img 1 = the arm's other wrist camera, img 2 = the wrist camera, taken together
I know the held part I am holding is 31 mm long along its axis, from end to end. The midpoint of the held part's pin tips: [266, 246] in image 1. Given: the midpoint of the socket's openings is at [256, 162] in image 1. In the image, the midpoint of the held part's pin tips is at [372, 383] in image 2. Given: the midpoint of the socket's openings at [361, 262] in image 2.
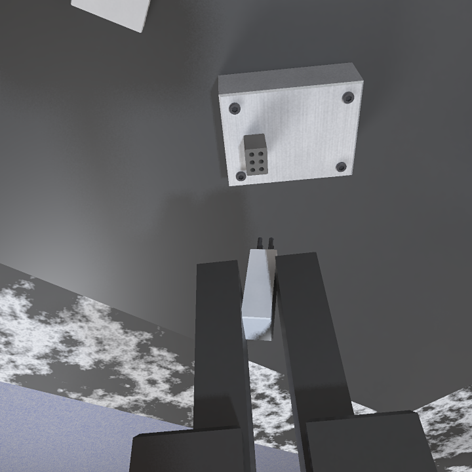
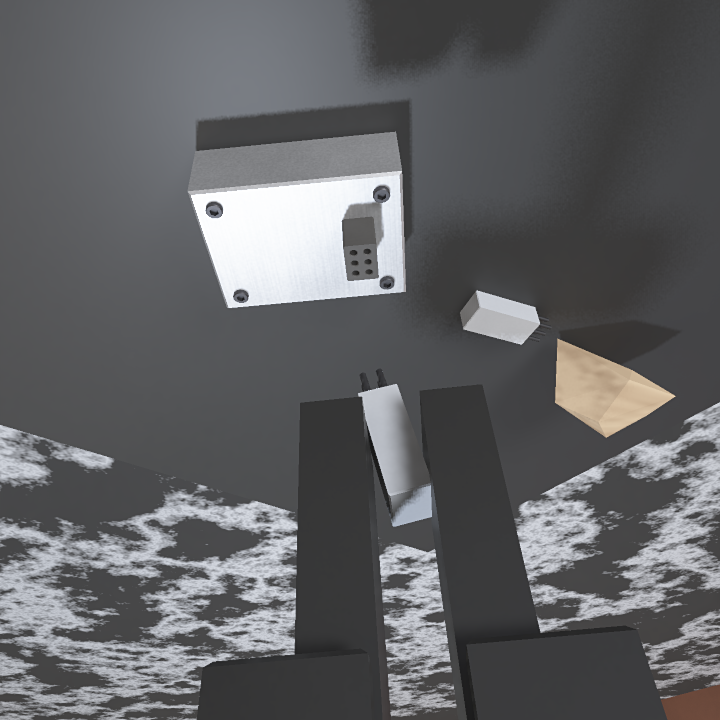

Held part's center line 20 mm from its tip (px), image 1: [260, 297]
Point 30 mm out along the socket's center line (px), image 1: [263, 211]
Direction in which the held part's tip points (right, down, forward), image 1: [0.13, -0.73, 0.67]
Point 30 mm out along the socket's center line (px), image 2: [368, 350]
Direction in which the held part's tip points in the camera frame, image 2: [-0.23, -0.70, 0.68]
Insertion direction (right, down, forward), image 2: [-0.05, -0.77, 0.63]
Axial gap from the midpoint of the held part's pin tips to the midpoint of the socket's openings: 42.7 mm
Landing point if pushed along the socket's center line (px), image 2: [361, 250]
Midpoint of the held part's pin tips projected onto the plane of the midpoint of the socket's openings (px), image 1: [256, 171]
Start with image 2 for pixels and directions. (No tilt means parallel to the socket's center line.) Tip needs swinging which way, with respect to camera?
Toward the camera.
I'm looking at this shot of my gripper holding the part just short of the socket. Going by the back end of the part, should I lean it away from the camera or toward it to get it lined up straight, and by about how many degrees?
Away from the camera, 4°
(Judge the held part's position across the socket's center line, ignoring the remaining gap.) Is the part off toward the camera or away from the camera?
toward the camera
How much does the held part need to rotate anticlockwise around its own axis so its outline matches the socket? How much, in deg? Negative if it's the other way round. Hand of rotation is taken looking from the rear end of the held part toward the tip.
-1
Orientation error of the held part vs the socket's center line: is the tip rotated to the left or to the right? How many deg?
10° left
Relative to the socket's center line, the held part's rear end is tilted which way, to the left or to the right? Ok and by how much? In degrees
10° right
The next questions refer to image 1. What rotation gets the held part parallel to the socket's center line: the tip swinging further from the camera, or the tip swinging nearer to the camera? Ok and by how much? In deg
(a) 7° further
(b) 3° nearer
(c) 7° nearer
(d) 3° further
d
